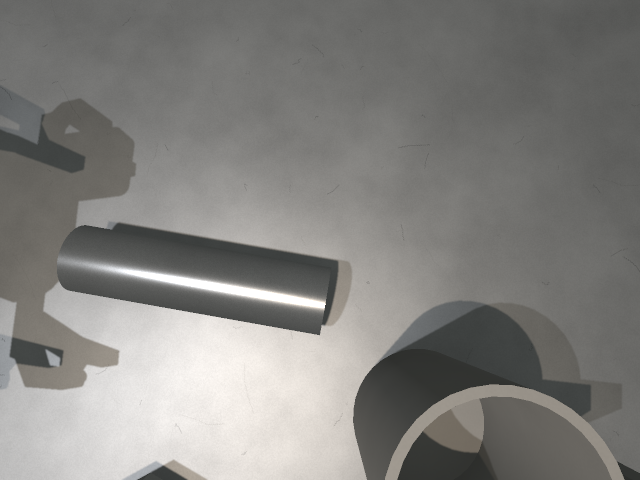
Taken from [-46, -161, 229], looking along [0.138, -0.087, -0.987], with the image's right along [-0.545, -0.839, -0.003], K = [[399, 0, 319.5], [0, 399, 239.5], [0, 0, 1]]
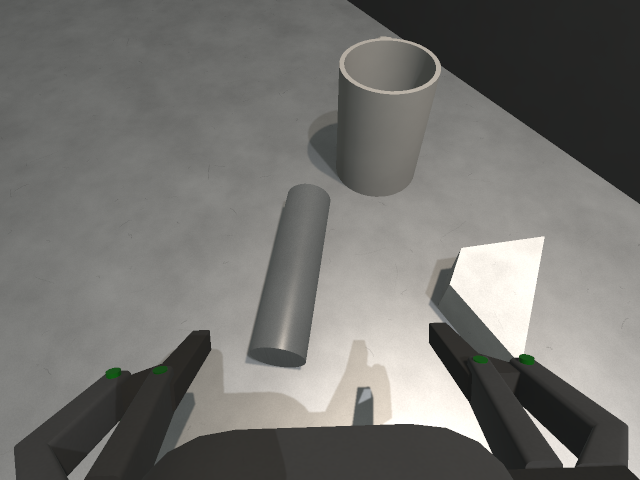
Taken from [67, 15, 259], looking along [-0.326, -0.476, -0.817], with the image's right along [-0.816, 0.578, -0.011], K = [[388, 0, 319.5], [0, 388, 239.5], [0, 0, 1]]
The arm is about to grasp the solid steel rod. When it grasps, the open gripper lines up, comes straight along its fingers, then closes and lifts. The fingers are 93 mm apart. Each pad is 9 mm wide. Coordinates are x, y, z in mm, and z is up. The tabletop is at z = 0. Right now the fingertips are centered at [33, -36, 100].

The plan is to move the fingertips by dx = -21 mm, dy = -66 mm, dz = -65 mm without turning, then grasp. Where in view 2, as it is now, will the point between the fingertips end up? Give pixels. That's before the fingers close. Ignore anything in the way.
[289, 278]

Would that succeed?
No

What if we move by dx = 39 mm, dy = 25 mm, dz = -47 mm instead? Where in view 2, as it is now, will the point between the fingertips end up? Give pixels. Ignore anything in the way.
[283, 465]

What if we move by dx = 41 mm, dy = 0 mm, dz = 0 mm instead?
[233, 396]

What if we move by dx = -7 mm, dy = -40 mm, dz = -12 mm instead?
[284, 276]

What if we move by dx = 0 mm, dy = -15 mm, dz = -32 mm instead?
[303, 336]
